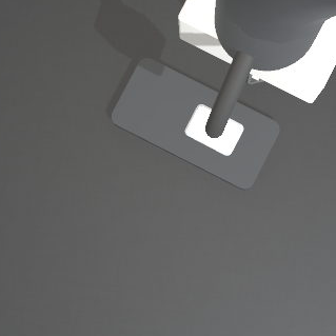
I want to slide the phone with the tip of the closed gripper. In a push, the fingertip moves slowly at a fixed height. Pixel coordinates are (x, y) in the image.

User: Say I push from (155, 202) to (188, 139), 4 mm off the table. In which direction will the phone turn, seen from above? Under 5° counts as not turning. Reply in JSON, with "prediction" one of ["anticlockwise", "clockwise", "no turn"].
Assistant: {"prediction": "no turn"}
